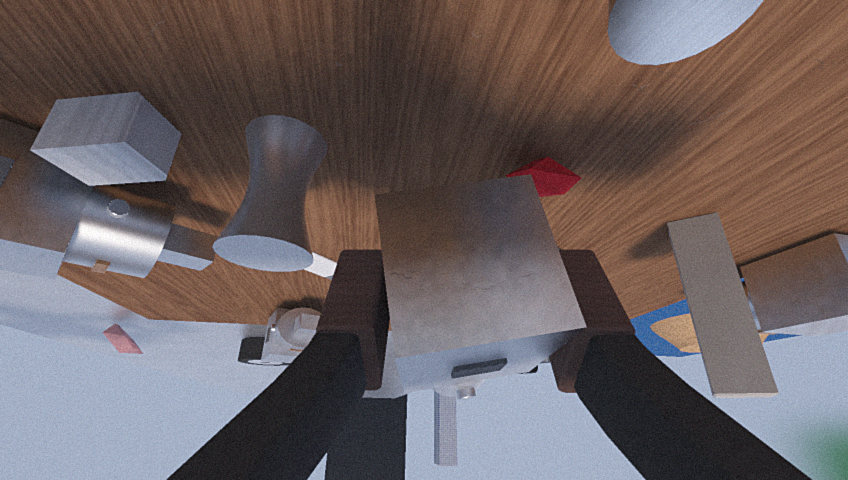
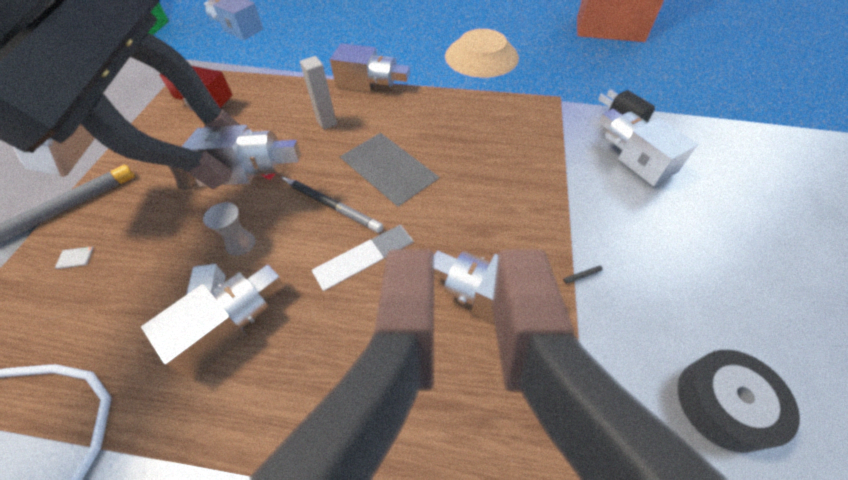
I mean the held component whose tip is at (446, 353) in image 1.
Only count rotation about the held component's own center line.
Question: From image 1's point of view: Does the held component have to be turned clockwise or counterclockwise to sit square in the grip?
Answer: clockwise
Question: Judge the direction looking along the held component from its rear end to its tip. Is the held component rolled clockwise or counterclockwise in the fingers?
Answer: counterclockwise
